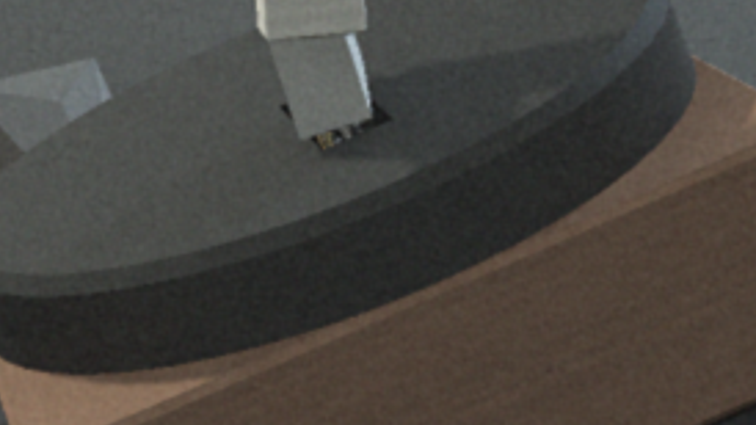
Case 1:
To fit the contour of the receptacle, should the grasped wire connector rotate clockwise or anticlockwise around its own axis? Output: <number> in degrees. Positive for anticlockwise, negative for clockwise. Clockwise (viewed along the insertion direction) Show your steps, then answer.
Across its leading end, its midline runs from [298, 111] to [367, 90]
Matched to the receptacle, that would run from [299, 113] to [366, 89]
So it's rolled about 11° clockwise
=> 11

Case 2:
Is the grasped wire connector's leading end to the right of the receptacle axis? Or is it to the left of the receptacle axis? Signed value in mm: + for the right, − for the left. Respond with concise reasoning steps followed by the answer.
Leading end at [333, 101], receptacle at [334, 112]
Gap along the axis ≈ 1.9 mm
Pushed straight in, it lands at [338, 116]
Its miss has a component of 3.0 px to the right
Scale that way ≈ 8.53 px/mm
Offset = 3.0 / 8.53 = 0.4 mm
=> 0.4

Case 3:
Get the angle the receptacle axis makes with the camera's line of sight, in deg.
75

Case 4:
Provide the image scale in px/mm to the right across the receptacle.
8.5

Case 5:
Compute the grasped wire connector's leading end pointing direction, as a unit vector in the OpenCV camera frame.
[0.31, 0.94, 0.11]

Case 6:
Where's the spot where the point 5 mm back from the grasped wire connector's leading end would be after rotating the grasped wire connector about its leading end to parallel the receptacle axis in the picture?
[317, 62]

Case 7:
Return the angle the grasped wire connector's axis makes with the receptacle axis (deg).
3
